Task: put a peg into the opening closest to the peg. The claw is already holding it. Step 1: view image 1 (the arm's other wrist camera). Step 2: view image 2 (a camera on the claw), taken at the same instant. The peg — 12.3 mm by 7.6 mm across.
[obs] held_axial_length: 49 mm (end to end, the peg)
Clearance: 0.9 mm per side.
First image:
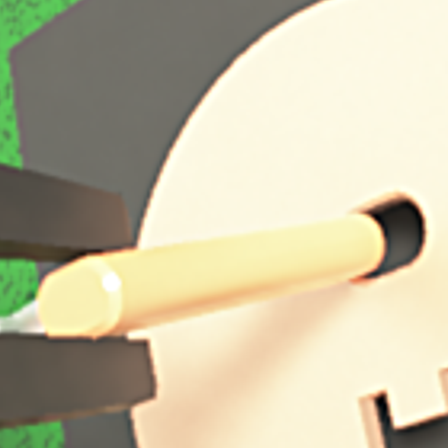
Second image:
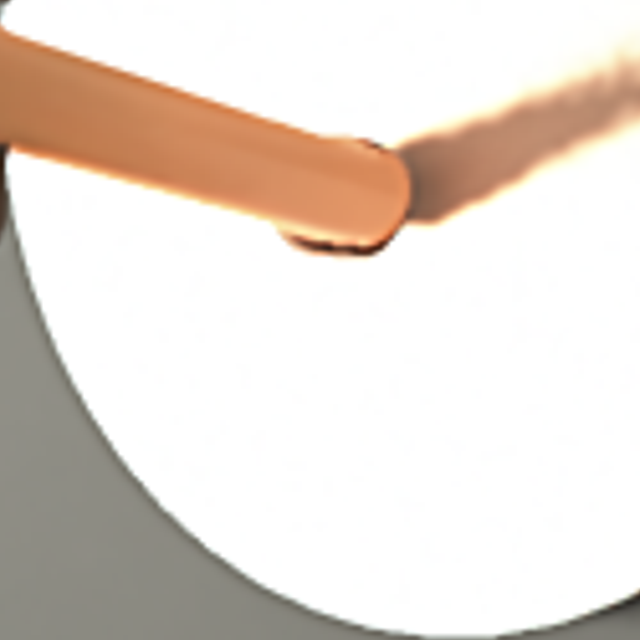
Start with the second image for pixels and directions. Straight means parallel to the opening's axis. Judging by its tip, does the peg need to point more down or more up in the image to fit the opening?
up
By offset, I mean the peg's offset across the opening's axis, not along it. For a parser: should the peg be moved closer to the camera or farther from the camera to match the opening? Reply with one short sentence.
It should be moved farther from the camera.
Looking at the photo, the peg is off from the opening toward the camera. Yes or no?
Yes
